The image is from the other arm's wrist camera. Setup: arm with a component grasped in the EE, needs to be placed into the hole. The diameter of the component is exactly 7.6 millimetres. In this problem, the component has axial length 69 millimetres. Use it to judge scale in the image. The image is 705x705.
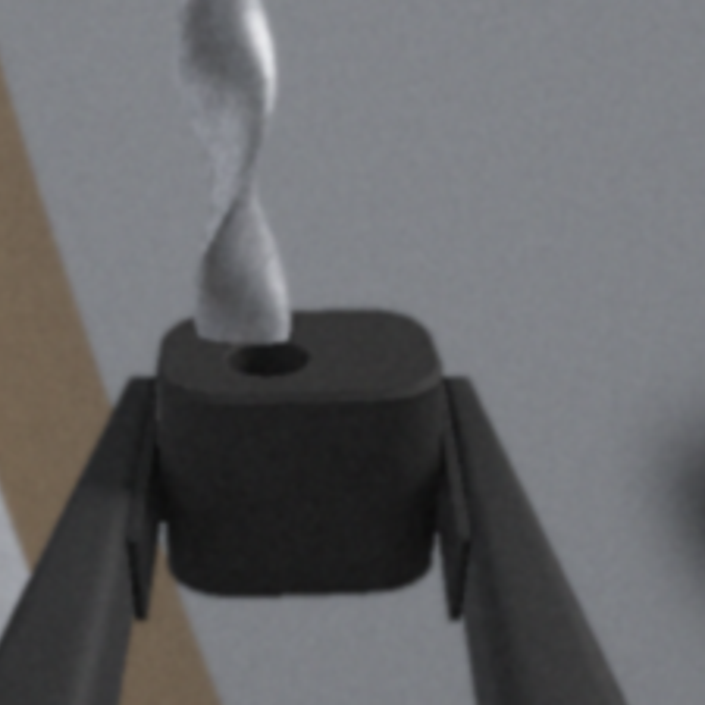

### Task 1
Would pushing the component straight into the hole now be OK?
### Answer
No. Tilt the component's back end 3 degrees right and 5 degrees closer to the camera, pivoting on its leading end. Shift the component 2.1 mm right and 21.4 mm farther from the camera. Then push it straight in.
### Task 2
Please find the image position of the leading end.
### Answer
[242, 335]
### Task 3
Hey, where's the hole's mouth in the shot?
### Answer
[267, 358]
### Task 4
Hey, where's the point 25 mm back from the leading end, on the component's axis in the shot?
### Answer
[221, 16]
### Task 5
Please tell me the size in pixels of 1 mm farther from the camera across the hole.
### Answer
4.2
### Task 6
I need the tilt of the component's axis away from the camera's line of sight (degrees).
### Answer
71 degrees
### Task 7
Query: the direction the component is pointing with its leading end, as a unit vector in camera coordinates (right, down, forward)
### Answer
[0.06, 0.99, 0.11]
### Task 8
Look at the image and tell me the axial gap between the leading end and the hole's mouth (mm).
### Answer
11.8 mm
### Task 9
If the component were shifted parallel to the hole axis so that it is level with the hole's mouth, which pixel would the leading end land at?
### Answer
[246, 465]
